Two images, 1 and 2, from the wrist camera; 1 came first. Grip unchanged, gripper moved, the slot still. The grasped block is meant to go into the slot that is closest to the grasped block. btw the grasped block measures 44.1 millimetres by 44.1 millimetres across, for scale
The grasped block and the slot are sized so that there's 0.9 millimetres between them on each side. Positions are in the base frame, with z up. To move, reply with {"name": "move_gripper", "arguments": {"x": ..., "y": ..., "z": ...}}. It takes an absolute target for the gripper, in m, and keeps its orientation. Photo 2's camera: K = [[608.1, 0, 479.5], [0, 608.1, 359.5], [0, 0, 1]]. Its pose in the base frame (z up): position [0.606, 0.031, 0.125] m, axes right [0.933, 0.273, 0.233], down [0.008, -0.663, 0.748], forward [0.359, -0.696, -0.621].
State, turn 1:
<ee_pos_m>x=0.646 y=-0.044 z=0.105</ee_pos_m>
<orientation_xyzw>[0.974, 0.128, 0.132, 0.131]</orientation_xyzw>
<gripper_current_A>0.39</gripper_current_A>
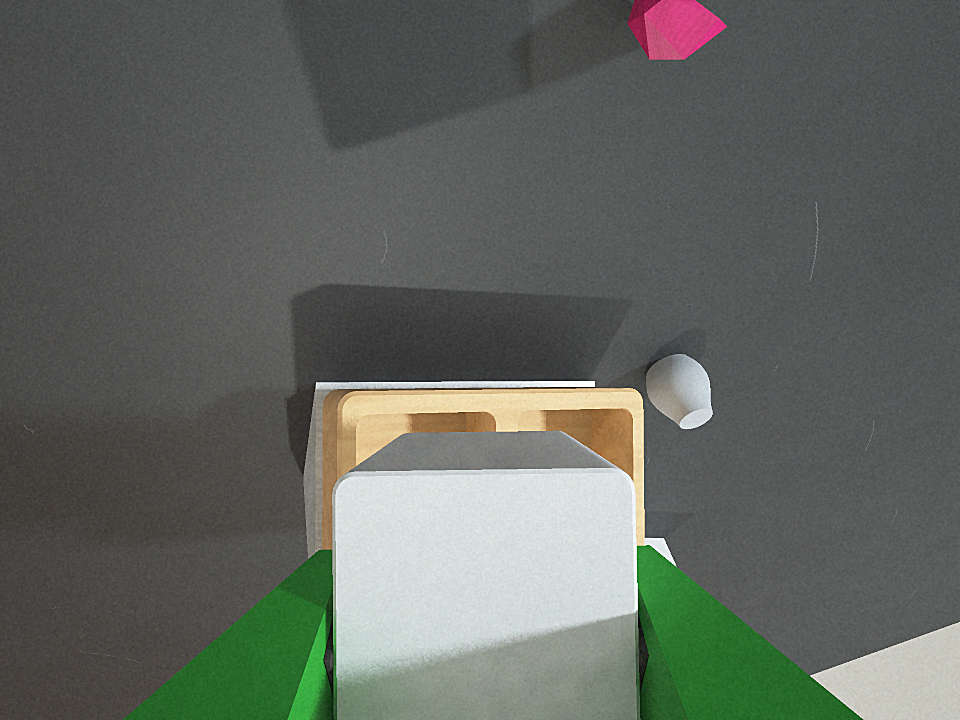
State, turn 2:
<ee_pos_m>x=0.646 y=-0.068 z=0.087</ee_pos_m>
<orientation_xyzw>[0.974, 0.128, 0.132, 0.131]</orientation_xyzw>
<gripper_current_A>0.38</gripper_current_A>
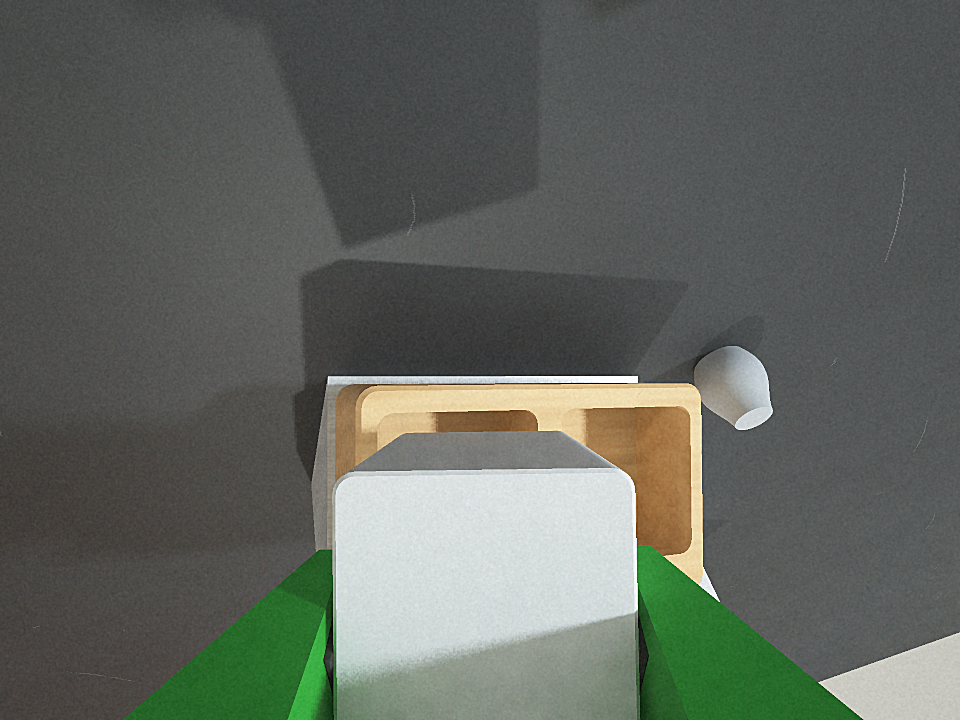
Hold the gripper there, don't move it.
{"name": "move_gripper", "arguments": {"x": 0.646, "y": -0.068, "z": 0.087}}
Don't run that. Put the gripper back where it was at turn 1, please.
{"name": "move_gripper", "arguments": {"x": 0.646, "y": -0.044, "z": 0.105}}
